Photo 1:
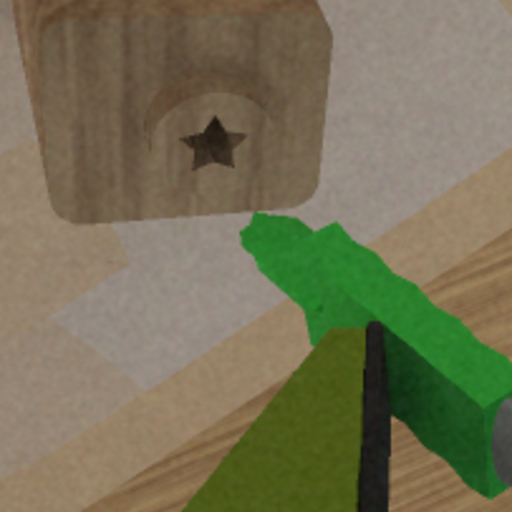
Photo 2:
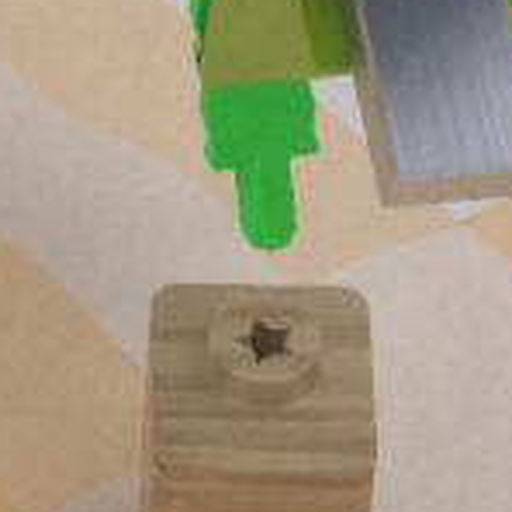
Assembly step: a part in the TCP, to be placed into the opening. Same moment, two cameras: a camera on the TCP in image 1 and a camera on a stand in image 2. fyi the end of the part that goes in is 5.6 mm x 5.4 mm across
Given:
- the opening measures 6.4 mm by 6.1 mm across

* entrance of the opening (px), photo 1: (214,145)
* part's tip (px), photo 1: (257,227)
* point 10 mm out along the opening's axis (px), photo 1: (237,214)
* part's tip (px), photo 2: (271,246)
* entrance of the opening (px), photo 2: (266,341)
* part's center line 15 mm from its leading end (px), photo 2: (257,107)
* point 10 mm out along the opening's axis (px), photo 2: (272,270)
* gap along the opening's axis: 12.1 mm
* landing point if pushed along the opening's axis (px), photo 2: (264,331)
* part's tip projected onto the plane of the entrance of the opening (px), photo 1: (228,143)

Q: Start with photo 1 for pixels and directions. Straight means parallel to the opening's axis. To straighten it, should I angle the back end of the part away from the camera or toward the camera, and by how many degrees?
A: Away from the camera, 2 degrees

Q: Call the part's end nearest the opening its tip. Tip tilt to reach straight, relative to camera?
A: 2° toward the camera.

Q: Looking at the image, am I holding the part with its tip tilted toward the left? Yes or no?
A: Yes

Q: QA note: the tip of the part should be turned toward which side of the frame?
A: Right

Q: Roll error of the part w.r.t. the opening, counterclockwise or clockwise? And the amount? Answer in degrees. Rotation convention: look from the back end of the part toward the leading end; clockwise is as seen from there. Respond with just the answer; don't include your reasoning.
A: counterclockwise, 11°

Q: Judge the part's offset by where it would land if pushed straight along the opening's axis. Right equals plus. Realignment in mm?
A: -1.3 mm

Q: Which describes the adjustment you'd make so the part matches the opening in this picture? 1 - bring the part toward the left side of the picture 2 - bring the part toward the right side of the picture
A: 1
